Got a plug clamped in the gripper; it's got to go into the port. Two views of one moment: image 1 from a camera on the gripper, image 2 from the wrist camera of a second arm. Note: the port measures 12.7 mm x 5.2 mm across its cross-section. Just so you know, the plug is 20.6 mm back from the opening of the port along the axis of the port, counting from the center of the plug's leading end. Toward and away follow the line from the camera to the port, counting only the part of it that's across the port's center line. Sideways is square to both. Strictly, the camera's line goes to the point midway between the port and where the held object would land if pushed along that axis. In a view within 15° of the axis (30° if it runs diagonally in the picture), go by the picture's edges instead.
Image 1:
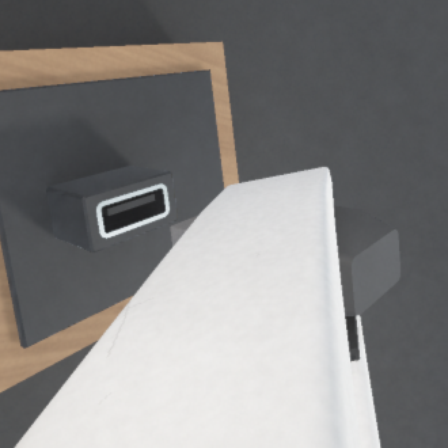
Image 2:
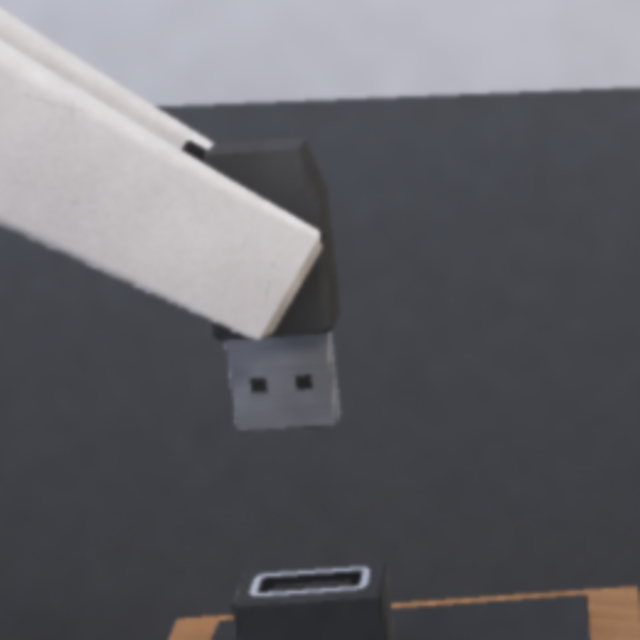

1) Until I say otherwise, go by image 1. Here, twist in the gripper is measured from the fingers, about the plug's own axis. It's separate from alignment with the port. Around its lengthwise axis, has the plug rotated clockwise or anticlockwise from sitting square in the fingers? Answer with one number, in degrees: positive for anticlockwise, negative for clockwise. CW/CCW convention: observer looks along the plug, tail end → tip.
-12
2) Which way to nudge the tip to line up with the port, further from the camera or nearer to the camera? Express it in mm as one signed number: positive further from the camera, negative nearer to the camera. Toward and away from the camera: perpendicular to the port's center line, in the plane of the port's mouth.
+0.2
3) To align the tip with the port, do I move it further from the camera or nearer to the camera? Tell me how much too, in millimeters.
further, 0.2 mm
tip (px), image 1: (202,226)
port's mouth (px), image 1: (135,209)
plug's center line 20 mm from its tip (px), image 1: (294,249)
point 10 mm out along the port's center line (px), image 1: (166,217)
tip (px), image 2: (289,423)
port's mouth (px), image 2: (310,581)
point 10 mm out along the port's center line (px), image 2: (301,506)
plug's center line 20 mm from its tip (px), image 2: (269,260)
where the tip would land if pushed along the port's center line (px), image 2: (308,581)
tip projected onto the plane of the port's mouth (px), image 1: (134,209)
